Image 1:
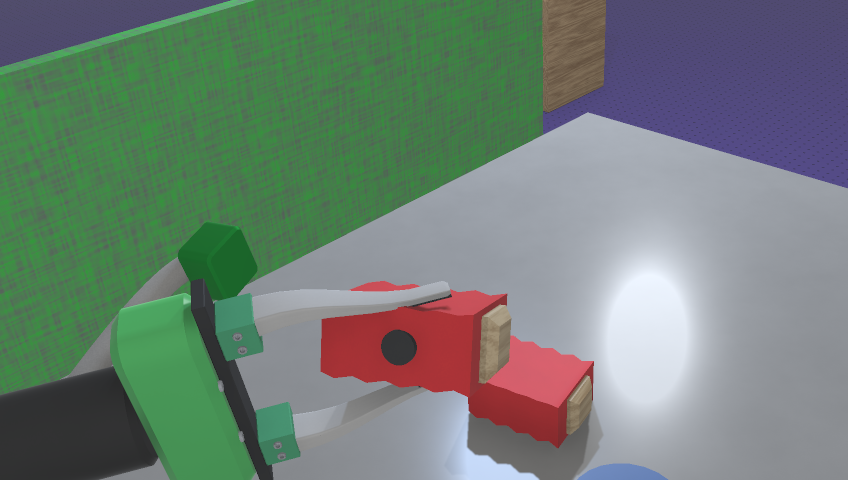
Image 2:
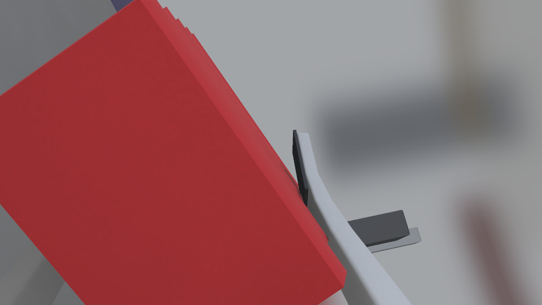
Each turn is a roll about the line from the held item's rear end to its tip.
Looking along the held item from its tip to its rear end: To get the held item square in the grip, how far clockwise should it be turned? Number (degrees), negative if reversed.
-32
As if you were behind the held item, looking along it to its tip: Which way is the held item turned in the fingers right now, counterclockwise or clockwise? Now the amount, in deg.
counterclockwise, 32°
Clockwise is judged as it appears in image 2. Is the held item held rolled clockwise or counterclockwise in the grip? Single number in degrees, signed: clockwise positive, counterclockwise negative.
-32
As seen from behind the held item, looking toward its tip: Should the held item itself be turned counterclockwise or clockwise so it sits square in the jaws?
clockwise
